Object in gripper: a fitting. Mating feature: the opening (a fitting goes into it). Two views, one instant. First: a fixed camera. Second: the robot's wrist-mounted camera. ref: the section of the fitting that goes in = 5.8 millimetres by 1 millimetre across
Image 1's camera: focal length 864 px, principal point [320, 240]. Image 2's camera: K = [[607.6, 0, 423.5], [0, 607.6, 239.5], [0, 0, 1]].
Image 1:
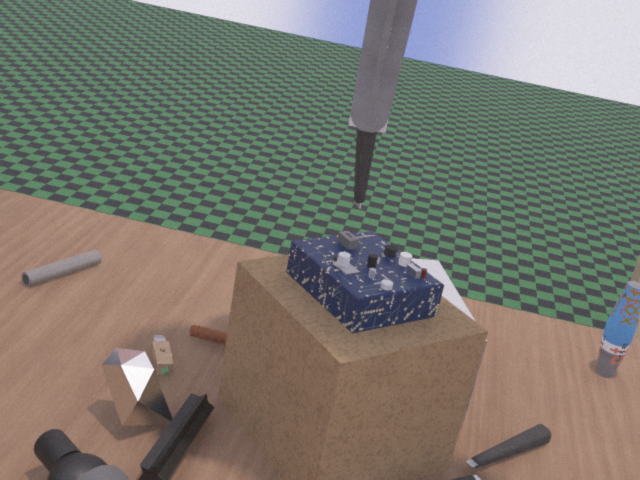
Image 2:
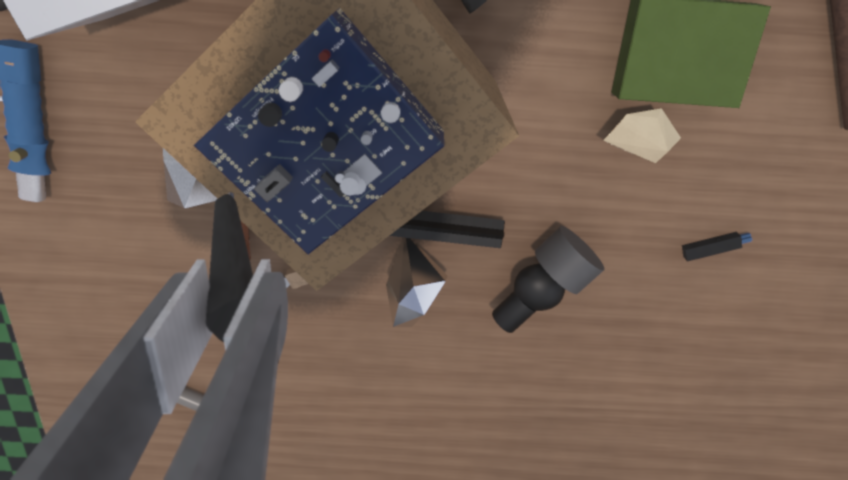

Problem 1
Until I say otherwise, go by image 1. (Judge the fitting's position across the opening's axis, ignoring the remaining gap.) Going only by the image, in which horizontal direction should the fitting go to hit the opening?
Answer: Leftward

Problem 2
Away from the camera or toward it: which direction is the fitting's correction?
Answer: Toward the camera.

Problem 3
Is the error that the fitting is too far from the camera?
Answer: Yes

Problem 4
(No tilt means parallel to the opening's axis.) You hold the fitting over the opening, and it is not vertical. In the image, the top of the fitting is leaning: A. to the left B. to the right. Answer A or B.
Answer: A

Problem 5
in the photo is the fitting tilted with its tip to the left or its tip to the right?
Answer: right

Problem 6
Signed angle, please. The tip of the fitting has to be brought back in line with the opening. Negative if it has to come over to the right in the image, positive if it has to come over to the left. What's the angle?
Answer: 4°

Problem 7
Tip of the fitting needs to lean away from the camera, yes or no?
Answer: No

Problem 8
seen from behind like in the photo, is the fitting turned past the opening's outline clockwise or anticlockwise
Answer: clockwise
